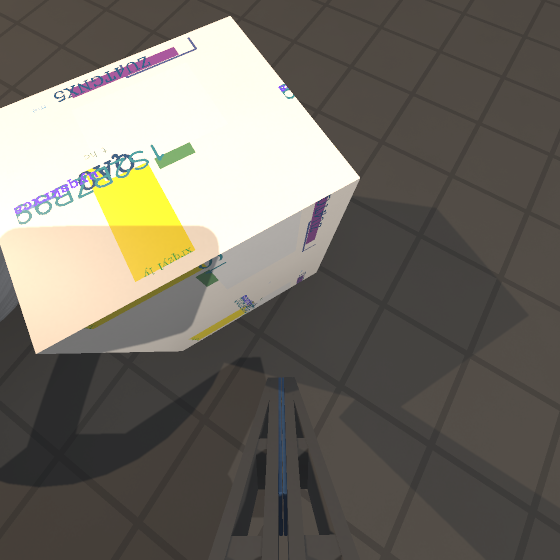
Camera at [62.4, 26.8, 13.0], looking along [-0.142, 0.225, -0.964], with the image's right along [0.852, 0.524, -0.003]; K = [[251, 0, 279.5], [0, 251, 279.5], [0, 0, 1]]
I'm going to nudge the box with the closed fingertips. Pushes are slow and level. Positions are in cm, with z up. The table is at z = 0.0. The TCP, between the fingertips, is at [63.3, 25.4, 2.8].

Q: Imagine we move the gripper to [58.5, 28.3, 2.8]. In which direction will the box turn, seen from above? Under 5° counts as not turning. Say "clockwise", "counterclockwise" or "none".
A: none
